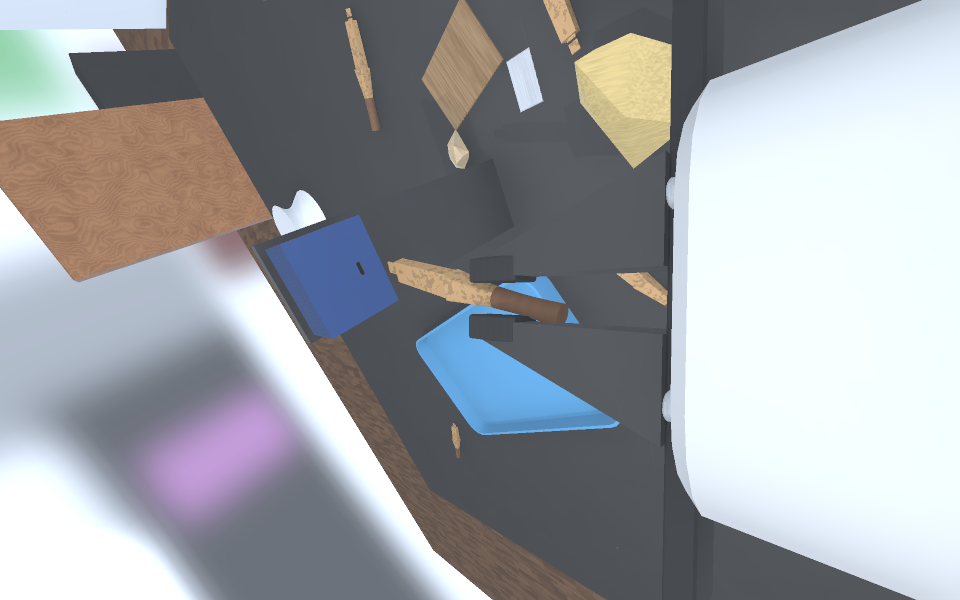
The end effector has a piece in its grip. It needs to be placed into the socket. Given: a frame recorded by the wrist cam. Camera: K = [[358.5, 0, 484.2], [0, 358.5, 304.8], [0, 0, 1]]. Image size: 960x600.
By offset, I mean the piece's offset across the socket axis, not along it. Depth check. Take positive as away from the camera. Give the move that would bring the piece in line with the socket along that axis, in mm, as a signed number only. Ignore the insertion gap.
-4.8
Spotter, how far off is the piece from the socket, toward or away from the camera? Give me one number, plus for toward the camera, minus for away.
-4.8 mm
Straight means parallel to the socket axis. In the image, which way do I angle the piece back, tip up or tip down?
Tip down
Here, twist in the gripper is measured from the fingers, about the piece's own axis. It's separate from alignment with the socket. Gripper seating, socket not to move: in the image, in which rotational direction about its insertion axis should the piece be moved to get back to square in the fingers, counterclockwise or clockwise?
Clockwise
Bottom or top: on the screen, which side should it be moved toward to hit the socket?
top
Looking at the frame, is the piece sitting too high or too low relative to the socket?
Too low
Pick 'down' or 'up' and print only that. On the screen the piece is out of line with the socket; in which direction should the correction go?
up
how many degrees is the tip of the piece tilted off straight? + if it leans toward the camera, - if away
+7°
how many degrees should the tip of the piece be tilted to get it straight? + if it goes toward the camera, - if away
-7°
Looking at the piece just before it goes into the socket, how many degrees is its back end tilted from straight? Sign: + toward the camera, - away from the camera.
-7°
